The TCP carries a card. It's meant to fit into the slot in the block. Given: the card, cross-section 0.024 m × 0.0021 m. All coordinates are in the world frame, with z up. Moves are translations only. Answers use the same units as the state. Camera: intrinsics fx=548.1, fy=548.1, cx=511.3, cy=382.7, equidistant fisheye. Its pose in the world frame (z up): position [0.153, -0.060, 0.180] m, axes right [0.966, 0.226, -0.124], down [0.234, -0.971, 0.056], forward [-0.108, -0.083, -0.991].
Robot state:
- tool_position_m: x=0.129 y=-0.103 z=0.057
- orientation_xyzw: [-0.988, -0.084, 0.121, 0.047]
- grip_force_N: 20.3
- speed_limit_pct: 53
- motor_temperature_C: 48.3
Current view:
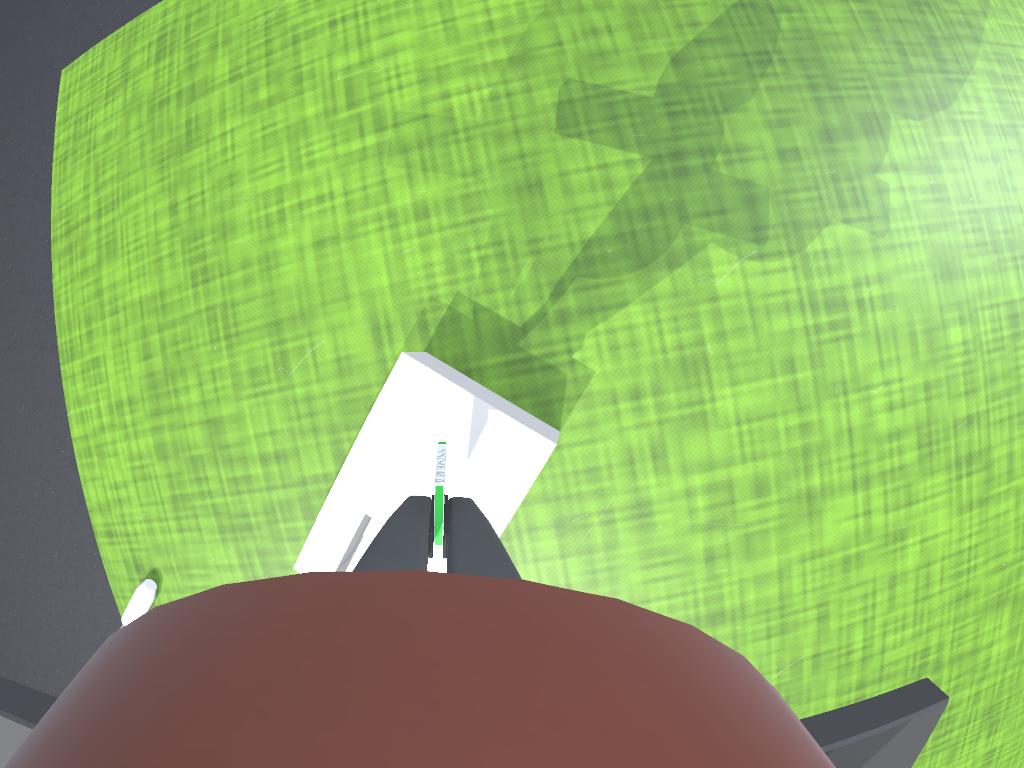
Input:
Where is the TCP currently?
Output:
x=0.129 y=-0.103 z=0.057
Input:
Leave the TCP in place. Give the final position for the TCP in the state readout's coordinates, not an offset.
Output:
x=0.129 y=-0.103 z=0.057
